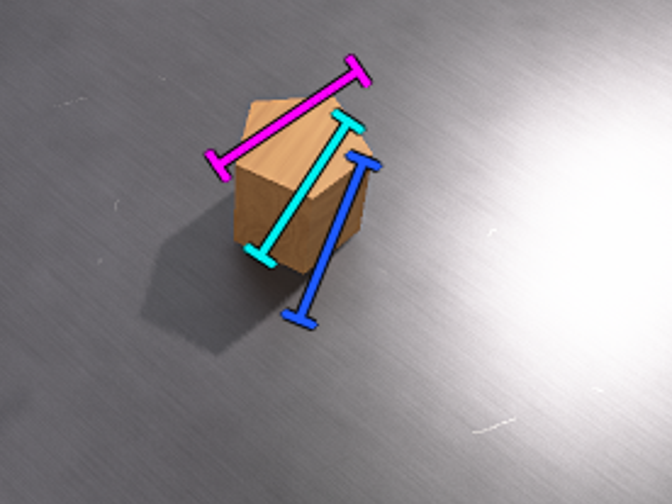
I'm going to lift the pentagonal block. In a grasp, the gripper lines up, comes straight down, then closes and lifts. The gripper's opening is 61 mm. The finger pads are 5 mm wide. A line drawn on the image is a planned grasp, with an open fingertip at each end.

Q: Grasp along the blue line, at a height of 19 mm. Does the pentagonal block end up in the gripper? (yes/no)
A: no
